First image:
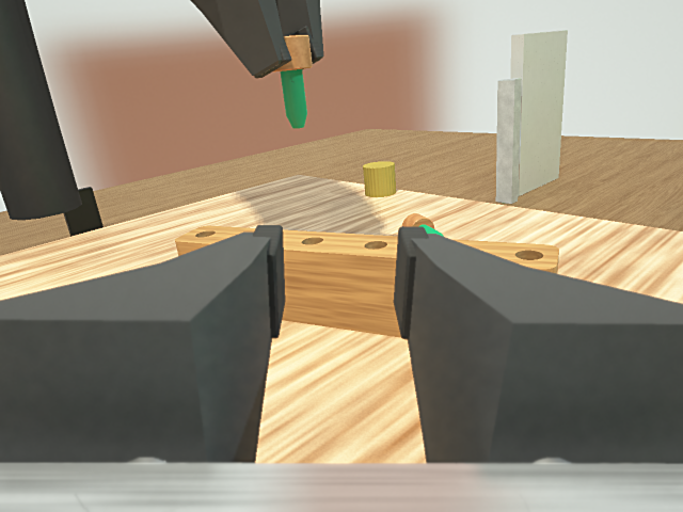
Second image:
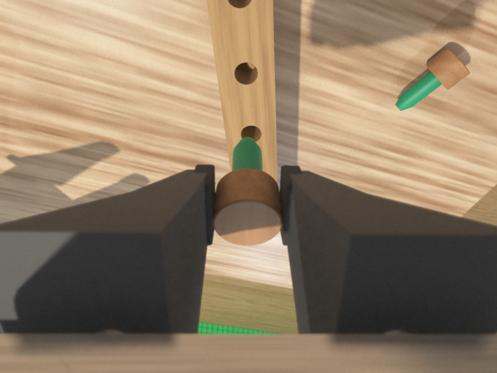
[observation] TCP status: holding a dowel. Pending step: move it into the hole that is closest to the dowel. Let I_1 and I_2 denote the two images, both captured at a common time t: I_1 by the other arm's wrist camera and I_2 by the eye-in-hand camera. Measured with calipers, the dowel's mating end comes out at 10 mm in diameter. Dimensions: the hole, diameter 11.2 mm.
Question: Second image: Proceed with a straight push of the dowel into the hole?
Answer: Yes. It's lined up and straight, so slide it straight in.
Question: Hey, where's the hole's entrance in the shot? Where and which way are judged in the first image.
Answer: [312, 240]
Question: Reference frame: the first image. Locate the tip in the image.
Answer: [298, 127]
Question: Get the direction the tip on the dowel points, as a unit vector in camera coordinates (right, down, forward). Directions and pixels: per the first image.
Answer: [0.10, 0.93, 0.36]
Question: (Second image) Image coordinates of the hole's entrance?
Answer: [246, 73]
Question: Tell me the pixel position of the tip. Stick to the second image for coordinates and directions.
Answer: [247, 143]
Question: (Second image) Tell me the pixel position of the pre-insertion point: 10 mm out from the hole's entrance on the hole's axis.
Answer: [246, 83]
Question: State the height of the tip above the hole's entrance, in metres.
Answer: 0.0564 m
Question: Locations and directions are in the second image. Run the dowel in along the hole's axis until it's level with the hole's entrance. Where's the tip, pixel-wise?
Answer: [246, 73]
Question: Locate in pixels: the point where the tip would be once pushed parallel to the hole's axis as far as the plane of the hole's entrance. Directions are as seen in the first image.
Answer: [312, 240]
